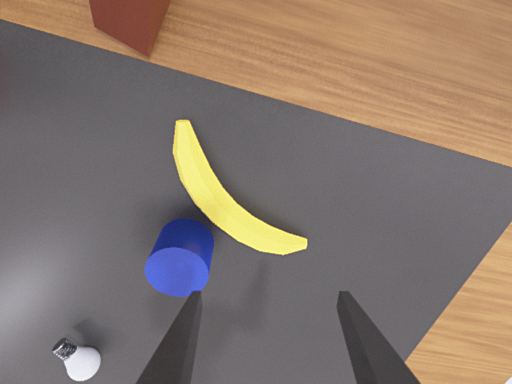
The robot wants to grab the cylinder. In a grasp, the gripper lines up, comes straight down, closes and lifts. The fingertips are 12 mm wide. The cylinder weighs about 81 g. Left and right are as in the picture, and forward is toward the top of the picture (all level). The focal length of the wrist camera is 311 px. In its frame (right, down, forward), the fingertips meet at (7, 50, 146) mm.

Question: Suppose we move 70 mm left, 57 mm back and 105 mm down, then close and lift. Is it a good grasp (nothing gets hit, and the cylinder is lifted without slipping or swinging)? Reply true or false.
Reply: true

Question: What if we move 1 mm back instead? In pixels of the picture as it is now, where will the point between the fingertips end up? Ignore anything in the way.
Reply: (270, 300)

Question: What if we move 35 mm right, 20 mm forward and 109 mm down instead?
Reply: (308, 169)

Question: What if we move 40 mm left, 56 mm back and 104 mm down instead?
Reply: (214, 255)

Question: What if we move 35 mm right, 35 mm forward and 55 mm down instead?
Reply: (326, 182)

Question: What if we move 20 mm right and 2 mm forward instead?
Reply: (312, 294)

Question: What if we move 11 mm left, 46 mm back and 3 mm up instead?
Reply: (248, 367)

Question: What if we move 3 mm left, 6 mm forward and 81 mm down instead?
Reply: (258, 203)

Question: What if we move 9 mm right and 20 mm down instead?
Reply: (285, 270)
